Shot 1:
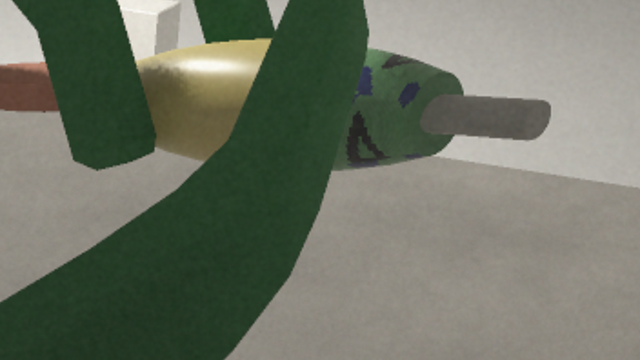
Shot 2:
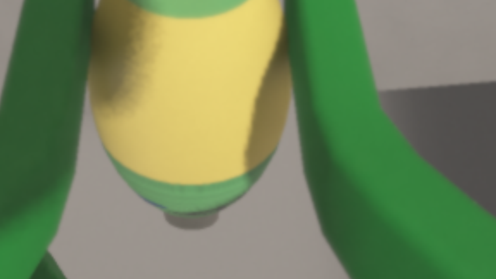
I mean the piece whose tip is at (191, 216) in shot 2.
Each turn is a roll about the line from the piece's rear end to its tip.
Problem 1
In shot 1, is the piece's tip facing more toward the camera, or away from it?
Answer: Toward
